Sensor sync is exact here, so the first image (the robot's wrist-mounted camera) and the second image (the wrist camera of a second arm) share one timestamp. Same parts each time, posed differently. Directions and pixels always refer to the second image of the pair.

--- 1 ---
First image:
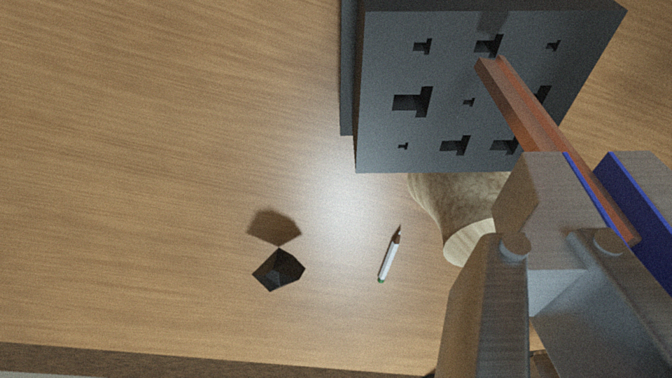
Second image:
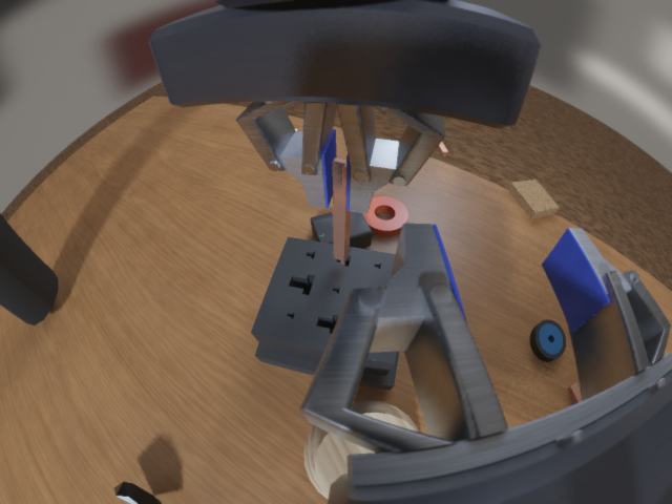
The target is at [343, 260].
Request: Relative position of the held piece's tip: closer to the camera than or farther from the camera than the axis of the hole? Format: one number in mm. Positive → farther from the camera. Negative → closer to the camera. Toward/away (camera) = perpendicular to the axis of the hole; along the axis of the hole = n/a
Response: -3
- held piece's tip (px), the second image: [340, 258]
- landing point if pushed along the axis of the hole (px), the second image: [340, 263]

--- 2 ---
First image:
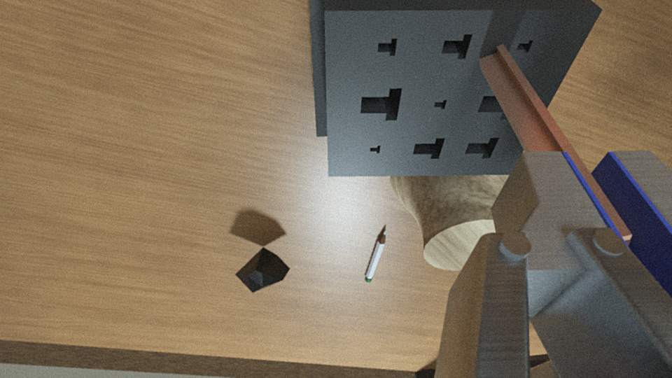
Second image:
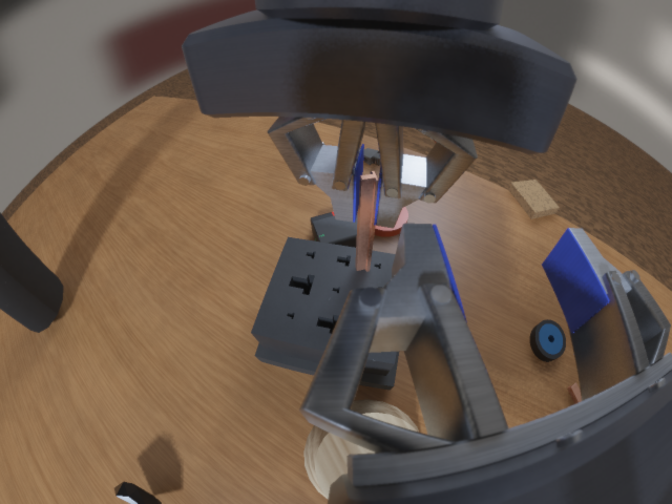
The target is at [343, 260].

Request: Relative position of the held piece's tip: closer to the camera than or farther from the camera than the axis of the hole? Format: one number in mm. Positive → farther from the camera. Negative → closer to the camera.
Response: -6
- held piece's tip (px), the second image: [361, 267]
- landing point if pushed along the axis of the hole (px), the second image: [361, 268]

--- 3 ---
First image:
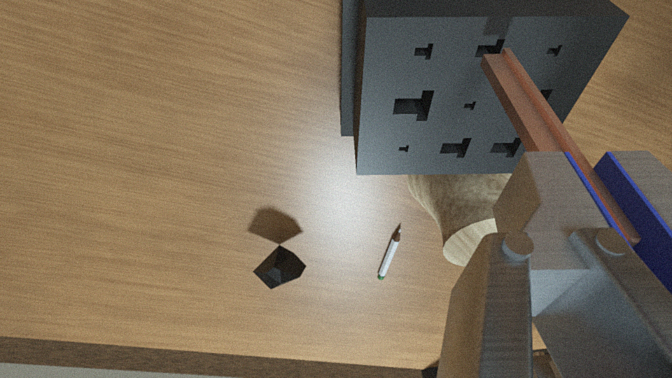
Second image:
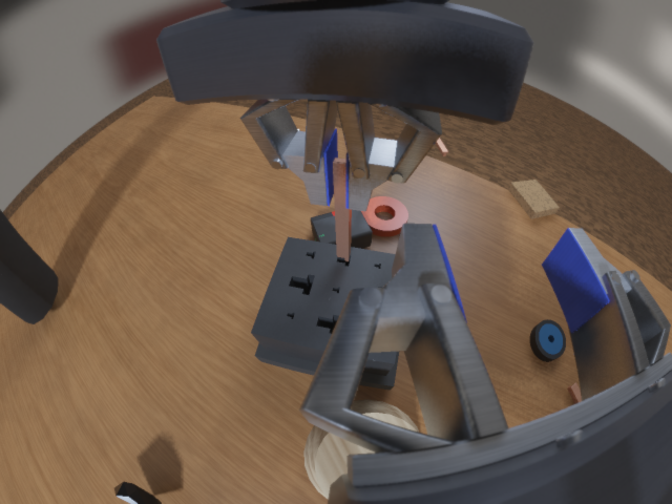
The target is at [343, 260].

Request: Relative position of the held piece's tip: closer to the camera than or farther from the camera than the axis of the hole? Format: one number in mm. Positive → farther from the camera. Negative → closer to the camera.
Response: 0
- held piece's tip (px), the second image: [343, 255]
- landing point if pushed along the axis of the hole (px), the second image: [343, 260]

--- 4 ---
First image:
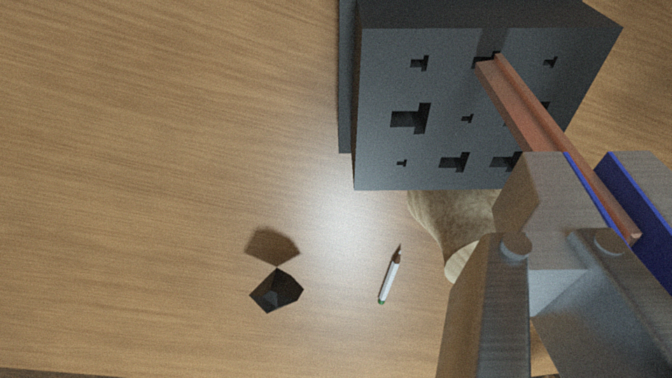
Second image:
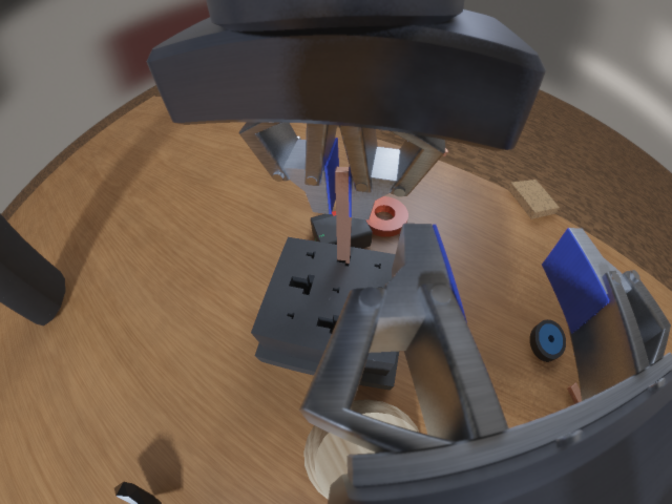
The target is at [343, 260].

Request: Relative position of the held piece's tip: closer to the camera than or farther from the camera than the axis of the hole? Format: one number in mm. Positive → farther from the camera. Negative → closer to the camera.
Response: 0
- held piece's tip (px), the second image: [343, 258]
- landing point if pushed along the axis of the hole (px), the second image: [343, 259]

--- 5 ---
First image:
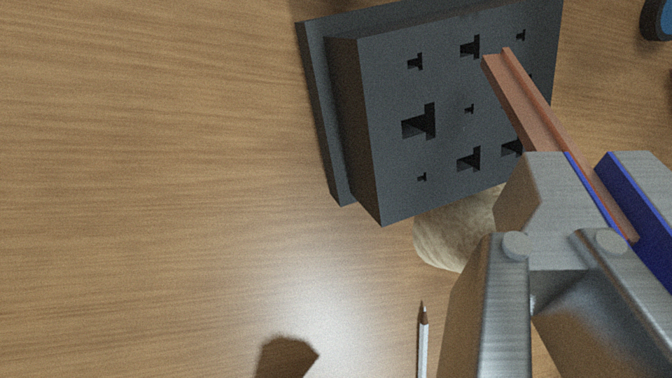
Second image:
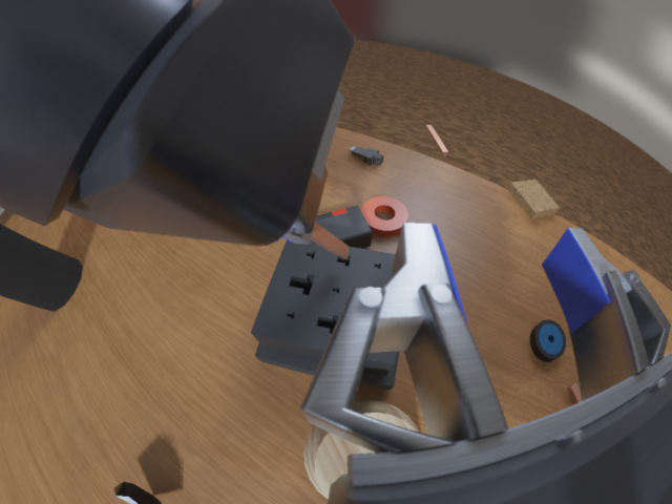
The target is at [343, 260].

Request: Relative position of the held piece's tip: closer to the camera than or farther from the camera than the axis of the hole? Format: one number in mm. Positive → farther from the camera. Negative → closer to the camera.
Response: -2
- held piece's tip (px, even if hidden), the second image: [342, 253]
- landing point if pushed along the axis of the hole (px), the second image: [343, 263]
